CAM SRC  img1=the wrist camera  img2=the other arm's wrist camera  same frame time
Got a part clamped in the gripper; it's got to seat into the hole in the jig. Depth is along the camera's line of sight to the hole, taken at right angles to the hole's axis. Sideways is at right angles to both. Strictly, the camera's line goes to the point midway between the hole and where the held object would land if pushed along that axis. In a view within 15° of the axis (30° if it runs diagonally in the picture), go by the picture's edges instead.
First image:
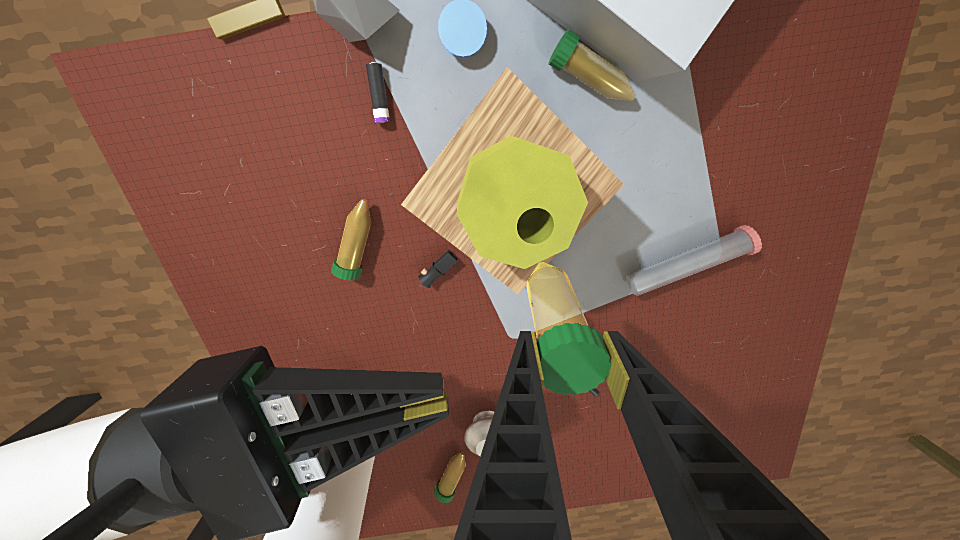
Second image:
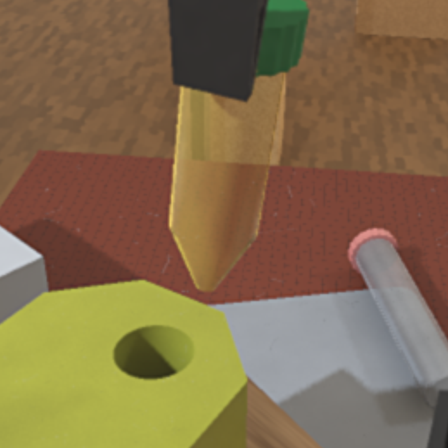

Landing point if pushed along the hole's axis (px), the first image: (533, 250)
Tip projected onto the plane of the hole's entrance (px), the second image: (207, 361)
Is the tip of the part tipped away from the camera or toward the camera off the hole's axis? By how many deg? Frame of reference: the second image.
5 deg away
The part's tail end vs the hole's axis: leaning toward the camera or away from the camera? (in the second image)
Toward
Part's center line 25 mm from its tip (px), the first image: (548, 287)
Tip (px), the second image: (206, 284)
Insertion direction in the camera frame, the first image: [-0.05, -0.38, 0.92]
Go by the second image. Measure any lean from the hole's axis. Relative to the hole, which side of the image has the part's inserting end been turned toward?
Left
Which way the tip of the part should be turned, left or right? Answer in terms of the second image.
It should be turned to the right.
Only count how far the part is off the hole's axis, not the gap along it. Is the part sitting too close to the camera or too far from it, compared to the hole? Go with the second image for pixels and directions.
Too close
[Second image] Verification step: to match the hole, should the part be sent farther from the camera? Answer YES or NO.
YES
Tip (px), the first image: (542, 266)
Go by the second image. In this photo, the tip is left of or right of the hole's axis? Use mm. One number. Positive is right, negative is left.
16.6
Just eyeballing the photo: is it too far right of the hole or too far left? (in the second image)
It's too far right.
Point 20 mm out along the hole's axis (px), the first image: (541, 234)
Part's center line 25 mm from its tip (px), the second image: (215, 217)
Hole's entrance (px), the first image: (535, 226)
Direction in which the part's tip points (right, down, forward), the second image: [-0.17, 0.78, 0.61]
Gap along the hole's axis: 30.3 mm
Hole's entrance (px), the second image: (154, 351)
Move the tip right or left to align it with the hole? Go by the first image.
Right
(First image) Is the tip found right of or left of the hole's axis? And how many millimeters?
9.7 mm left
